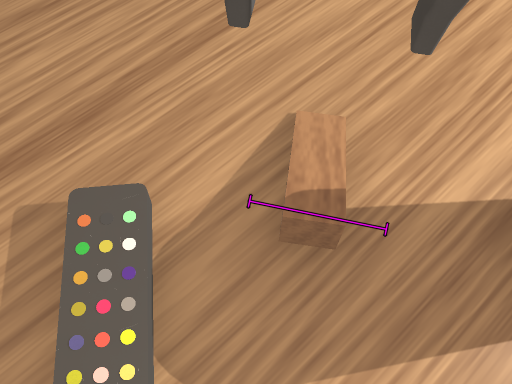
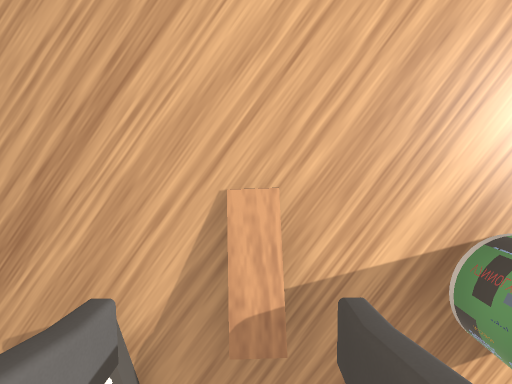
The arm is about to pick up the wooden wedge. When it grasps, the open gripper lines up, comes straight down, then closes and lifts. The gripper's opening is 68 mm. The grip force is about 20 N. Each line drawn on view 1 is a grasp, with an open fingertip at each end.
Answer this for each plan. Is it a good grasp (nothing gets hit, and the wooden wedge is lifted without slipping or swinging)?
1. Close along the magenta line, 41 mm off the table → No.
